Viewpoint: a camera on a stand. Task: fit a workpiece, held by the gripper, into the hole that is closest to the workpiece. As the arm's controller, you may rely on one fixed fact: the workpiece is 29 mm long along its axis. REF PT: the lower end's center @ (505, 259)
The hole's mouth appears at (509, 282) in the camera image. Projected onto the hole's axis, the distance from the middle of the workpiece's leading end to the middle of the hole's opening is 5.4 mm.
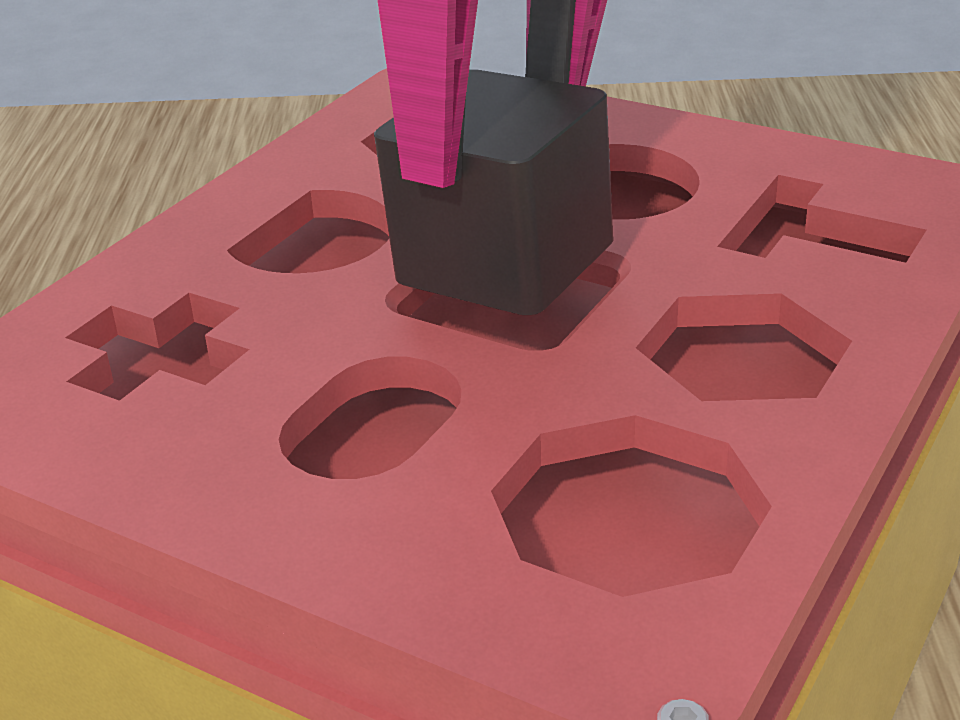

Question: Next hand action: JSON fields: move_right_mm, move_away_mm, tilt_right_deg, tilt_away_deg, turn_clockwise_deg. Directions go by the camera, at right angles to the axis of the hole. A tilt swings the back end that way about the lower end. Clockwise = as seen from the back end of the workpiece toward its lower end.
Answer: {"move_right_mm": 0.6, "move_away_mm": 1.0, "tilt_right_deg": 3, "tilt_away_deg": 0, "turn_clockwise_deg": -2}

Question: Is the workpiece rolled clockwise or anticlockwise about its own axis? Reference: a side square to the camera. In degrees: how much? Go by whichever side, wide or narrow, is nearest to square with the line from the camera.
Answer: 34° clockwise
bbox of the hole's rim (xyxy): [387, 224, 627, 349]
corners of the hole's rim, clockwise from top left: (387, 303), (477, 224), (627, 262), (546, 349)
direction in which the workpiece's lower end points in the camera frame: [0.09, 0.82, 0.56]
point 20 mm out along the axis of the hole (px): (506, 185)
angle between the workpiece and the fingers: 15°
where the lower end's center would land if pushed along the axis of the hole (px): (506, 285)
